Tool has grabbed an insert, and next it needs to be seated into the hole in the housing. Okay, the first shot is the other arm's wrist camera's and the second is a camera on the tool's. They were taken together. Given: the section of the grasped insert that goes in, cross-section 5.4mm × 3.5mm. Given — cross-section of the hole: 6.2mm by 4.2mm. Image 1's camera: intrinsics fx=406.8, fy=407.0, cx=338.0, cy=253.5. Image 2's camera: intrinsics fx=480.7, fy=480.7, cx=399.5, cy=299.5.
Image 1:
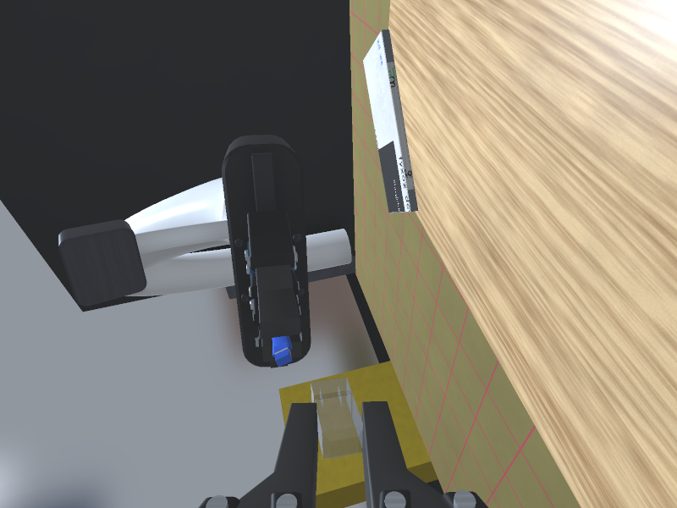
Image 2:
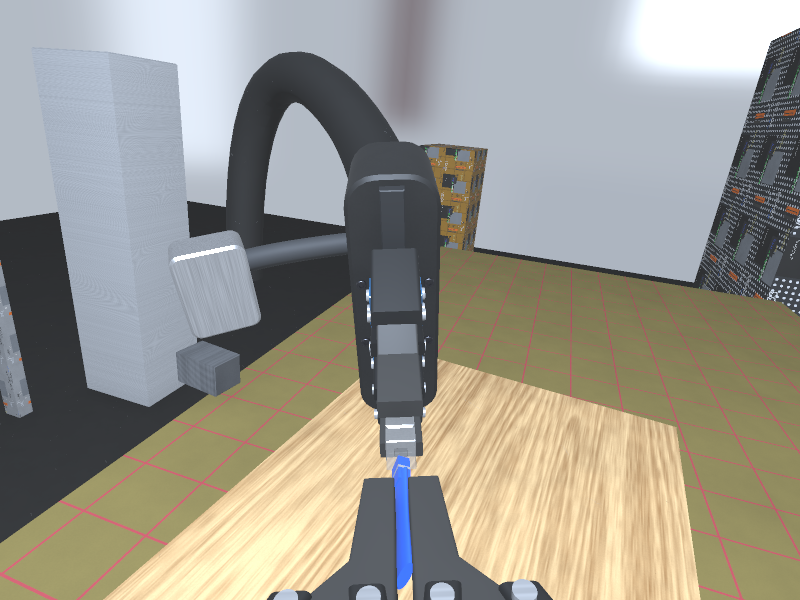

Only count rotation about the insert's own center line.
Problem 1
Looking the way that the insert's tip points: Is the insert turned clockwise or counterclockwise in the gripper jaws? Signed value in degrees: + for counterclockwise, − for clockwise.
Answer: -21
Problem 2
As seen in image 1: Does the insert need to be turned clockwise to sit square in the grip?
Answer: yes
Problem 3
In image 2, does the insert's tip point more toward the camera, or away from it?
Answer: away
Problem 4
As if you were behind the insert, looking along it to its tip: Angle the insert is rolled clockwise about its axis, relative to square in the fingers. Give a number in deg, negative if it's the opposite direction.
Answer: 21
